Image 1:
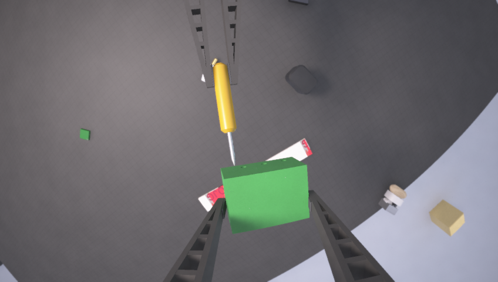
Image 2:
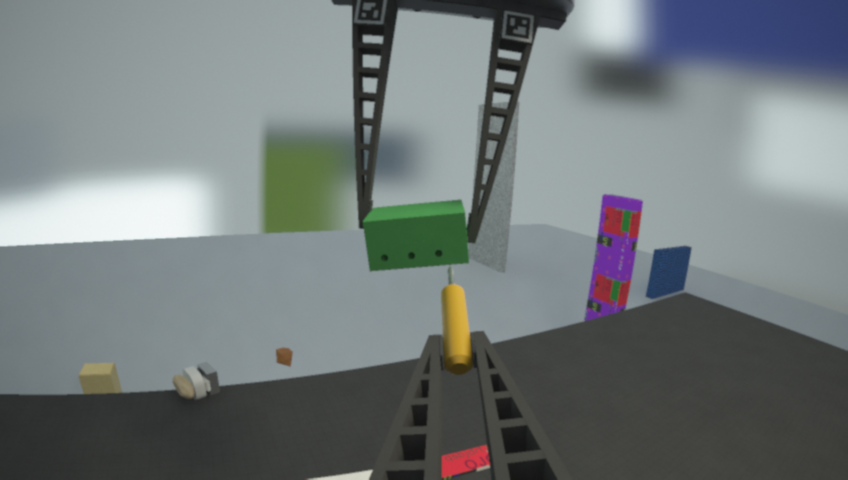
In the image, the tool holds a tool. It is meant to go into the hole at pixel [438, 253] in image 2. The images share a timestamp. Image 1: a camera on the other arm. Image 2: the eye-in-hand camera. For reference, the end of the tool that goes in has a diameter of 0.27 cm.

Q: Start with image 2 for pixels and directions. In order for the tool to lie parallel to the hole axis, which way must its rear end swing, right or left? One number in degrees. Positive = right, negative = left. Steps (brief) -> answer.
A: Tip at [450, 265]
50 mm back along its center line: [456, 336]
If it were straight, that would be at [453, 311]
The difference has a component of 2.1 px right
At about 2.77 px/mm, that's 2.1 / 2.77 = 0.8 mm
Its rear end leans asin(0.8 / 50) = 1° that way, so its tip points left
Final answer: -1
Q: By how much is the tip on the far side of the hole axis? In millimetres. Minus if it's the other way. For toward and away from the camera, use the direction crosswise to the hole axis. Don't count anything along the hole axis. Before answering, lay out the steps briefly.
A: Image 2: tip at [450, 265], hole at [438, 253]
Image 1: tip at [234, 165], hole at [243, 167]
Let g be the gap along the axis, d the offset away from image 2's camera, and s the offset to the right in image 2
s ≈ 5.0 mm
In image 2 it looks 5.7 mm out along the axis: 0.3 g + 0.95 d - 0.04 s = 5.7
In image 1 it looks 1.7 mm out along the axis: 0.97 g + 0.26 d - 0.02 s = 1.7
Solving: g = 0.2 mm, d = 6.1 mm
Final answer: 6.1
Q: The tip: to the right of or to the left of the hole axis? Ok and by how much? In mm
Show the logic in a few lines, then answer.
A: Tip at [450, 265], hole at [438, 253]
Gap along the axis ≈ 0.2 mm
Pushed straight in, it lands at [450, 265]
Its miss has a component of 10.7 px right
Scale that way ≈ 2.15 px/mm
Offset = 10.7 / 2.15 = 5.0 mm
Final answer: Right, 5.0 mm
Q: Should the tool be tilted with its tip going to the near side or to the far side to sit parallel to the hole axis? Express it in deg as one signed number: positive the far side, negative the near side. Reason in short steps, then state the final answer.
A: If it were straight, the tool would be seen about 19° from end-on
It's seen about 31° from end-on
Its rear end leans 31 - 19 = 12° to the far side, so its tip points to the near side
Final answer: 12
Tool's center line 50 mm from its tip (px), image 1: [222, 88]
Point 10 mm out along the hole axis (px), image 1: [241, 150]
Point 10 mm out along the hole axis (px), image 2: [438, 260]
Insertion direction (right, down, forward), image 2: [0.03, -0.27, 0.96]
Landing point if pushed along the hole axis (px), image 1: [234, 165]
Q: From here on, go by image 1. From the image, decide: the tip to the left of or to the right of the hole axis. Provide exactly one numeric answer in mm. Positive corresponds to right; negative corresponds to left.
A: -5.4
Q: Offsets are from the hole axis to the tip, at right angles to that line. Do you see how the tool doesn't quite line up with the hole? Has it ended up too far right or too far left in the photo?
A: It's ended up too far left.
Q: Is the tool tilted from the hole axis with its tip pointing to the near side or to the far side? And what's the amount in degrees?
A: Near side, 12°
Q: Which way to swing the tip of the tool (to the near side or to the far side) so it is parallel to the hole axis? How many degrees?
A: Far side, 12°
